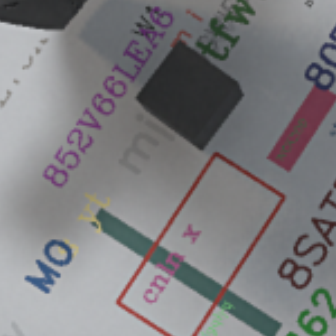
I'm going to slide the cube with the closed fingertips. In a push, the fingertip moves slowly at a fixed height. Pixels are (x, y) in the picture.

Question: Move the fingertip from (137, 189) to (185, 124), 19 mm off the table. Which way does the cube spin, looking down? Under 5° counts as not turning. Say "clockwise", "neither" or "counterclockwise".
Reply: counterclockwise
